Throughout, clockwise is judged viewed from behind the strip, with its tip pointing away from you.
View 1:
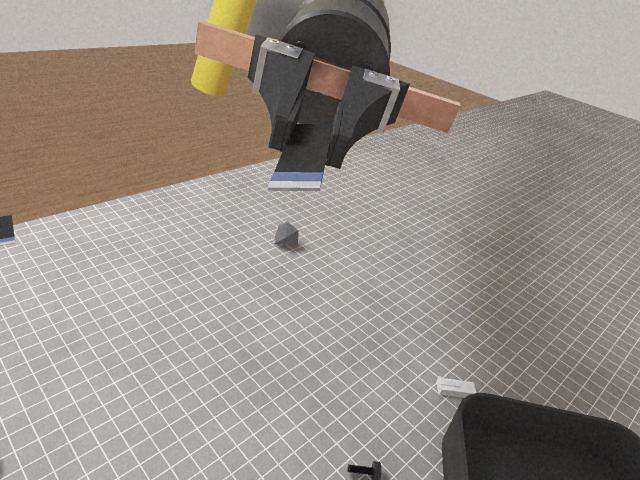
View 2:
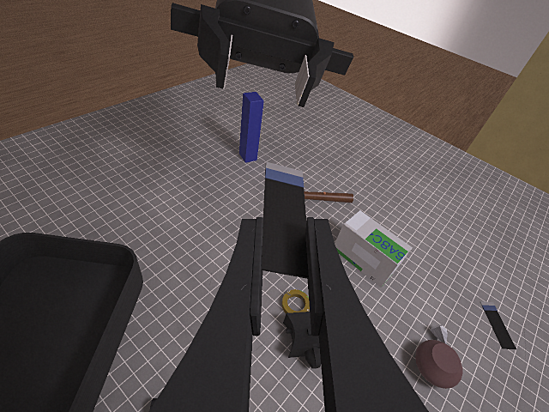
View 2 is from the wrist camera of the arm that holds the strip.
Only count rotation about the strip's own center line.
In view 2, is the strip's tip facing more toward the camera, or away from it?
Away
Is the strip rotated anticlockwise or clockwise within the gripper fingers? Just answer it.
Clockwise
